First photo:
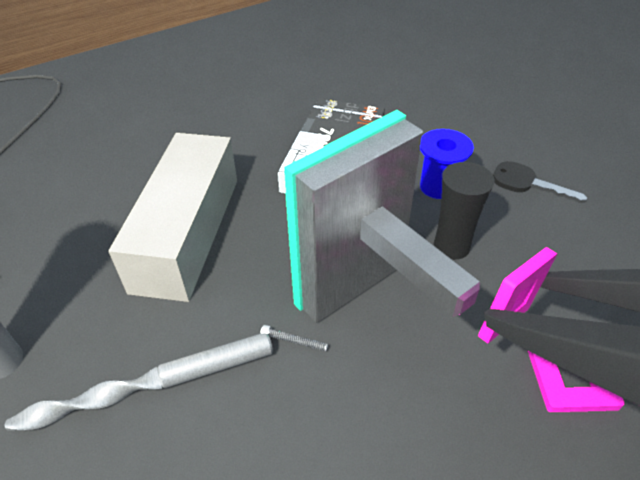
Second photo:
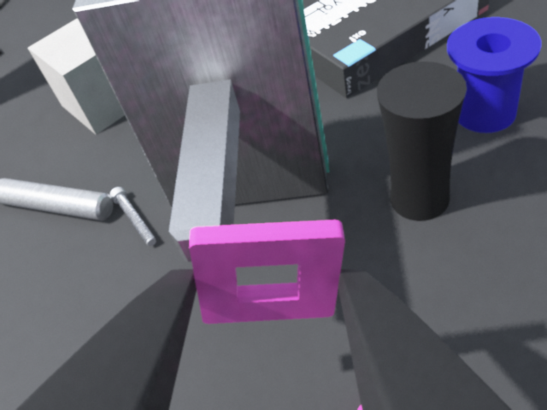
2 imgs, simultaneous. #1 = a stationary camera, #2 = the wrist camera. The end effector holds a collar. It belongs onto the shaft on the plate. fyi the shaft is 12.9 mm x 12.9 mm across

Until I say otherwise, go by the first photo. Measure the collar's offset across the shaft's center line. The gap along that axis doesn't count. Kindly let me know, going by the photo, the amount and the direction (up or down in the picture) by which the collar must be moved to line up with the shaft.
Down, 14 mm

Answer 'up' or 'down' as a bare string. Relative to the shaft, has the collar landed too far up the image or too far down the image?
up

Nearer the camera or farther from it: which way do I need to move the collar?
Nearer the camera.

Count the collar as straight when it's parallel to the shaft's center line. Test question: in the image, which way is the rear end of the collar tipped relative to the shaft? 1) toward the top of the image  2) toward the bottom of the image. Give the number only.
1

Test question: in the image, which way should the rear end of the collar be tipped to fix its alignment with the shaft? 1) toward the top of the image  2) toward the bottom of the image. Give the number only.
2

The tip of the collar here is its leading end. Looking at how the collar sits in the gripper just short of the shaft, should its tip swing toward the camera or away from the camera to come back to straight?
Its tip should swing 2° away from the camera.

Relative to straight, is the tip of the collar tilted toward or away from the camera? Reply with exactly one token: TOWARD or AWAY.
TOWARD

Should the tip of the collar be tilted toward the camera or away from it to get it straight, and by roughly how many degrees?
Away from the camera, 2°
